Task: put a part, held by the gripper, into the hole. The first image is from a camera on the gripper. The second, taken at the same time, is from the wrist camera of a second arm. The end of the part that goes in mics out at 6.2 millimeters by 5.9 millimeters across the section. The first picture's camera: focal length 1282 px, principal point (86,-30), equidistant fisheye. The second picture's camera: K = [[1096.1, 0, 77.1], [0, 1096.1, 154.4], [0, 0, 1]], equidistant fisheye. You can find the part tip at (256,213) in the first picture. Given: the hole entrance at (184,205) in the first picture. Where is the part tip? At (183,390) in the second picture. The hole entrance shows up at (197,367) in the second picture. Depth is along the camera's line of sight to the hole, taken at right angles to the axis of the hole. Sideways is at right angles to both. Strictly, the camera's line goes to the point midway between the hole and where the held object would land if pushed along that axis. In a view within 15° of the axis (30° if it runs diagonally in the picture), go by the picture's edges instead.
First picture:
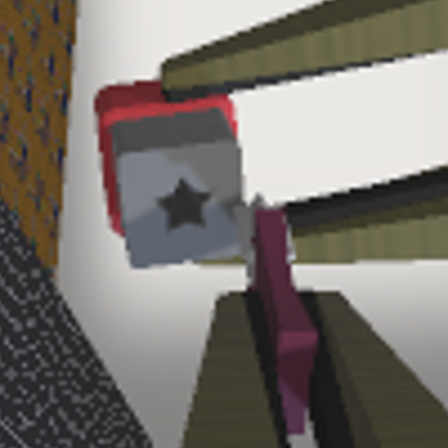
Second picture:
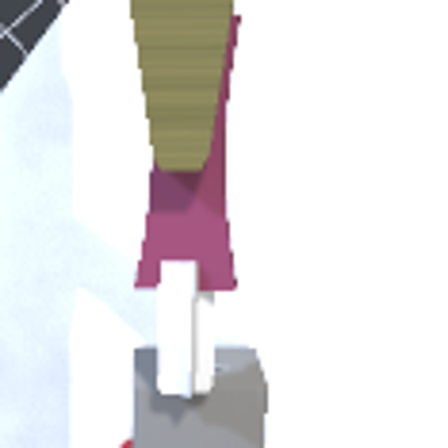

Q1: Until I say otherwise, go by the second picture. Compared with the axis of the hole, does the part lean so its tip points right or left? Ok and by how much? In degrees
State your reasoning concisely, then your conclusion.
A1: Tip at (183,390)
20 mm back along its center line: (187,210)
If it were straight, that would be at (188,213)
The difference has a component of 0.7 px left
At about 9.38 px/mm, that's 0.7 / 9.38 = 0.1 mm
Its back end leans asin(0.1 / 20) = 0° that way
Final answer: 0°

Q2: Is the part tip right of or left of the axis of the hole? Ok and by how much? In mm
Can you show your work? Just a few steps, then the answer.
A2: Tip at (183,390), hole at (197,367)
Gap along the axis ≈ 0.4 mm
Pushed straight in, it lands at (183,393)
Its miss has a component of 13.7 px left
Scale that way ≈ 8.76 px/mm
Offset = 13.7 / 8.76 = 1.6 mm
Final answer: Left, 1.6 mm

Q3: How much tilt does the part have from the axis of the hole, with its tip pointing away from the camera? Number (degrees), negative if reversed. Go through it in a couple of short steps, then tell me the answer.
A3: Tip at (183,390)
20 mm back along its center line: (187,210)
If it were straight, that would be at (188,213)
The difference has a component of 3.5 px farther from the camera
At about 1.89 px/mm, that's 3.5 / 1.89 = 1.9 mm
Its back end leans asin(1.9 / 20) = 5° that way, so its tip points closer to the camera
Final answer: -5

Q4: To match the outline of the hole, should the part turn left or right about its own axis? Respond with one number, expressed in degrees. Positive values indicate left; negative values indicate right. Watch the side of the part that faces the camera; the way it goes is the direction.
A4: -9

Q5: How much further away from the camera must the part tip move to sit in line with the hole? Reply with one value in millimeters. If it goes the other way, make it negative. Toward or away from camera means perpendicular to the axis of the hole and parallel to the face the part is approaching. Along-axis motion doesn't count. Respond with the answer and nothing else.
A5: 8.8

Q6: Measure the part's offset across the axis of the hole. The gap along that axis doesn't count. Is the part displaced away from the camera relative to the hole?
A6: No
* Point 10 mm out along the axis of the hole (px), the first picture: (195,238)
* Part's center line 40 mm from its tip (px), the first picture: (291,378)
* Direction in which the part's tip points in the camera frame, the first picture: [0.04, -0.21, 0.98]
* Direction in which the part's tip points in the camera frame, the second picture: [-0.01, 1.00, 0.06]
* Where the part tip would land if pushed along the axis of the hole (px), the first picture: (256,211)

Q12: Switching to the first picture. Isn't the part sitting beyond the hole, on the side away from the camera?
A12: Yes
